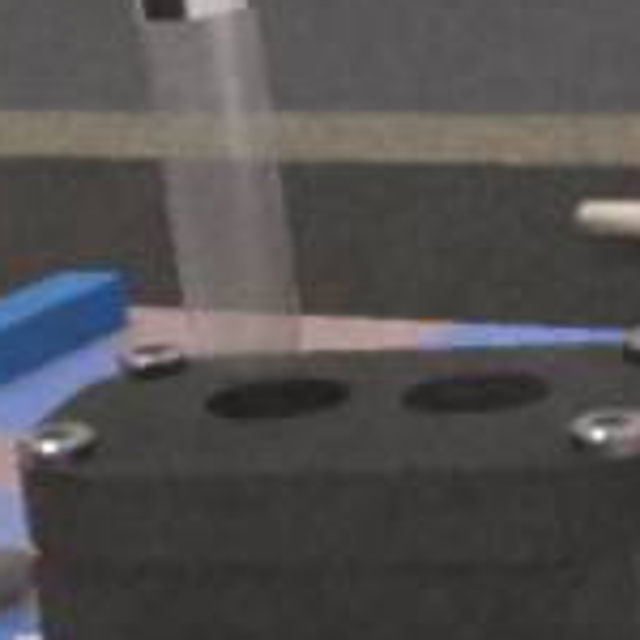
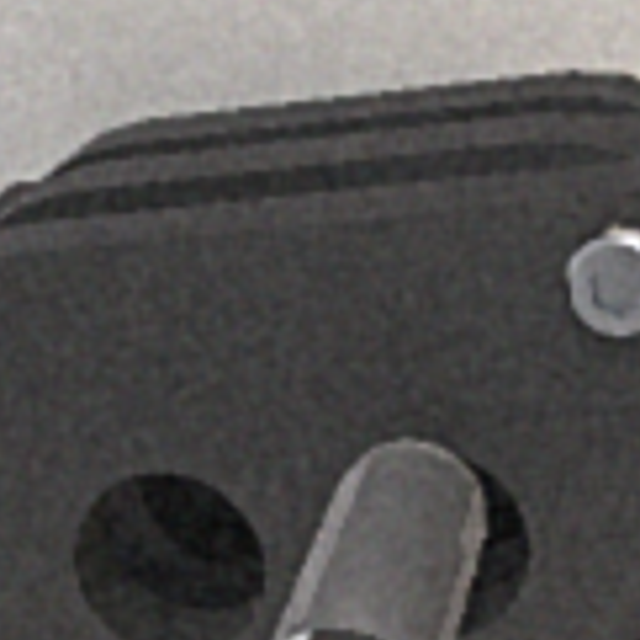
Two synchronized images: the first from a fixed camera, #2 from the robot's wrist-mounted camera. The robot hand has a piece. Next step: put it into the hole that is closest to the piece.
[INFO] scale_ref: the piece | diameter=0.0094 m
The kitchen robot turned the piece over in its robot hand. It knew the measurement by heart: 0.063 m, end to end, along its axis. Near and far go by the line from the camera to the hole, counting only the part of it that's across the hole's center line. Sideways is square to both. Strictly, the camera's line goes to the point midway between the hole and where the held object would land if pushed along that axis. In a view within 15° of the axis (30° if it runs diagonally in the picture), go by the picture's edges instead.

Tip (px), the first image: [253, 381]
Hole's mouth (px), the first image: [277, 398]
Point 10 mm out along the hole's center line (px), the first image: [265, 286]
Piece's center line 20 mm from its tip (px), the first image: [217, 150]
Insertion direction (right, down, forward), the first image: [0.10, 0.96, 0.26]
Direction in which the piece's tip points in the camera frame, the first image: [0.14, 0.96, 0.24]
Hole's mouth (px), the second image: [429, 546]
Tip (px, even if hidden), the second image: [418, 490]
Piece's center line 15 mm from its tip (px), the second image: [385, 585]
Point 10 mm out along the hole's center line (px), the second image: [401, 609]
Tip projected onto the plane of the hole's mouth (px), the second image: [426, 473]
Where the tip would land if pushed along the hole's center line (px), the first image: [256, 414]
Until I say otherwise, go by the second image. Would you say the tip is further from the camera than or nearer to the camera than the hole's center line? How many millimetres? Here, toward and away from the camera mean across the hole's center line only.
4.4 mm nearer
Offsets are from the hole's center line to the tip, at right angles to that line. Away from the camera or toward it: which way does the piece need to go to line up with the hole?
away
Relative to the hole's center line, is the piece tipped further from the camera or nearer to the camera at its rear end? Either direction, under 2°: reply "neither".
neither
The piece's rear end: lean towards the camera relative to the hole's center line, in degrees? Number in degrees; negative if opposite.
1
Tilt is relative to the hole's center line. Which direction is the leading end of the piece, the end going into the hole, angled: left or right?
left
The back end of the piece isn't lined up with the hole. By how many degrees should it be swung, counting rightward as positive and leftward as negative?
-2°
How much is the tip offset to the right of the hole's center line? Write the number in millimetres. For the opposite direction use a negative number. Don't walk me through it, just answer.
-2.1
